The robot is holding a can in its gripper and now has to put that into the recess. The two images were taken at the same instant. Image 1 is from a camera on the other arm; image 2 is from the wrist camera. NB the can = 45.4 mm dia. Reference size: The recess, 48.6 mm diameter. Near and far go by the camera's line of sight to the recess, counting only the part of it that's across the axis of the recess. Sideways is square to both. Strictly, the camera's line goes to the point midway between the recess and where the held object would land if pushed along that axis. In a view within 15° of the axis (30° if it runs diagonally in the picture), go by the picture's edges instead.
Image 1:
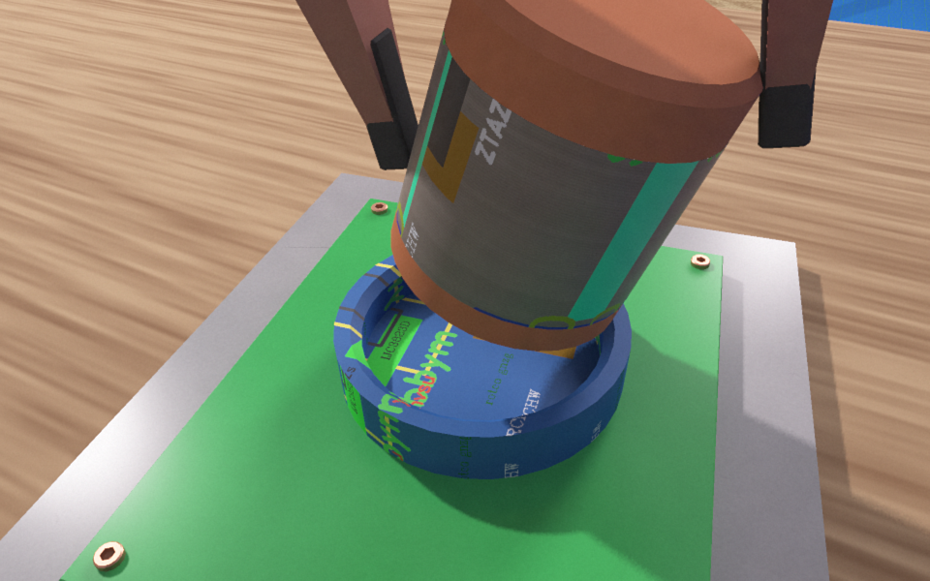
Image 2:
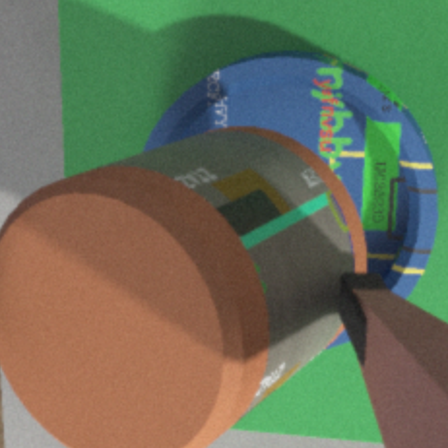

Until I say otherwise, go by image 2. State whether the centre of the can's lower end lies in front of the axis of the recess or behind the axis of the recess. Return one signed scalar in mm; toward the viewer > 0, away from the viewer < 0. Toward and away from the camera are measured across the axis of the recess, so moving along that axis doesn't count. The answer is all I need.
-4.9
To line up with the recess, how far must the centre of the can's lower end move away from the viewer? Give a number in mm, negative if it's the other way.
-4.9
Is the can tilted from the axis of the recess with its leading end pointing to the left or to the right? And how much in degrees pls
16° right
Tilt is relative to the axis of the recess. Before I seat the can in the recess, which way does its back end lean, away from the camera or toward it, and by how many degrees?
Away from the camera, by 8 degrees.
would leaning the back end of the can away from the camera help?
no
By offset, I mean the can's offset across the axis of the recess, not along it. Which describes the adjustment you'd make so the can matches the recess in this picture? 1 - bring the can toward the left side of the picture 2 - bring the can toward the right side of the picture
2
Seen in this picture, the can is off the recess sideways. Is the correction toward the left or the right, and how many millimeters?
Toward the right, 1.6 mm
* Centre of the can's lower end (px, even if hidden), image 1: (504, 264)
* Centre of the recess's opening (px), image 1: (481, 318)
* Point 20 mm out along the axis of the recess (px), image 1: (481, 236)
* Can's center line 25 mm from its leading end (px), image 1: (551, 158)
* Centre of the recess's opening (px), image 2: (280, 211)
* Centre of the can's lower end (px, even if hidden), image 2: (253, 246)
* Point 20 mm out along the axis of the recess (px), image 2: (266, 239)
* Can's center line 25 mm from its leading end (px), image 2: (187, 282)
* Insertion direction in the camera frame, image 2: [0.23, -0.29, 0.93]
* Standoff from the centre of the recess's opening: 11.7 mm
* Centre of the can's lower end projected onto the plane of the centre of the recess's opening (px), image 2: (262, 229)
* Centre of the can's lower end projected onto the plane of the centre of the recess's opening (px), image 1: (503, 309)
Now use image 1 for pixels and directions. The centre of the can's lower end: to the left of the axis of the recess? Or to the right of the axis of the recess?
Right
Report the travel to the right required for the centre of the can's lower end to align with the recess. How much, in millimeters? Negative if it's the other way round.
-4.4
